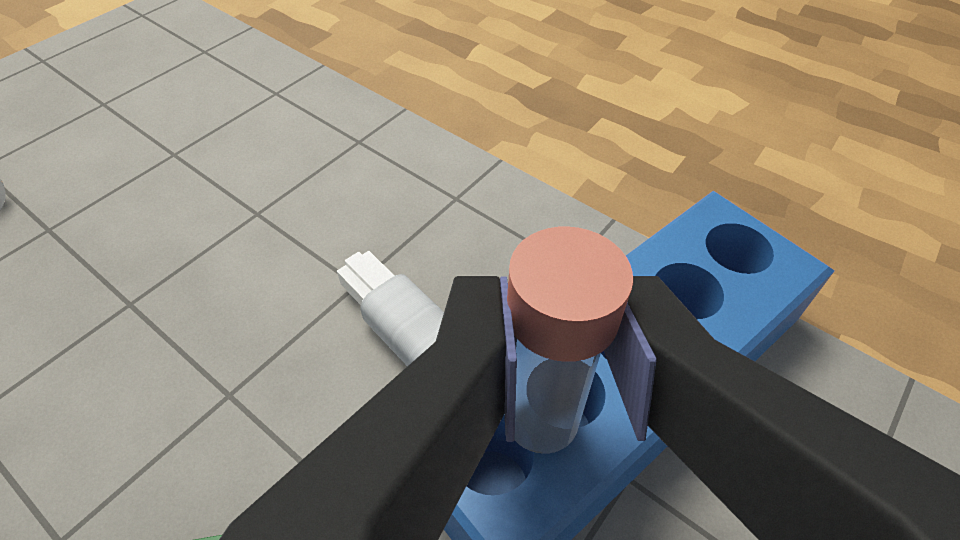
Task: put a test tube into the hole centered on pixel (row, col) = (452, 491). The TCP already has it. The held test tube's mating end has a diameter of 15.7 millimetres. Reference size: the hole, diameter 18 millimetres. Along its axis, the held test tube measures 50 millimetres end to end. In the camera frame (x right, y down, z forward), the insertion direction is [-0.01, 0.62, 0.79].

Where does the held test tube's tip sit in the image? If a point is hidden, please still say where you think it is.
[541, 420]
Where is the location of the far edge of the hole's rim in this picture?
[497, 413]
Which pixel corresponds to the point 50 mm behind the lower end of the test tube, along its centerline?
[570, 272]
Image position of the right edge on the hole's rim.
[533, 459]
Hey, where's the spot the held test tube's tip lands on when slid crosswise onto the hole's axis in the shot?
[492, 447]
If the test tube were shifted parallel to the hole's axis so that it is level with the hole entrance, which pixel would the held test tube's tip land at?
[540, 425]
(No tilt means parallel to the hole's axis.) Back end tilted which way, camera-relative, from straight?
Away from the camera.
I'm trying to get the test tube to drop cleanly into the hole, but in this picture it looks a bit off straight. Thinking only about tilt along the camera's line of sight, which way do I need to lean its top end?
Toward the camera
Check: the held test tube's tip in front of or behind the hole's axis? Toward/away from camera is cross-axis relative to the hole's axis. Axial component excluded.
Behind
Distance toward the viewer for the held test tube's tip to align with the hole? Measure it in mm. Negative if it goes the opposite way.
8
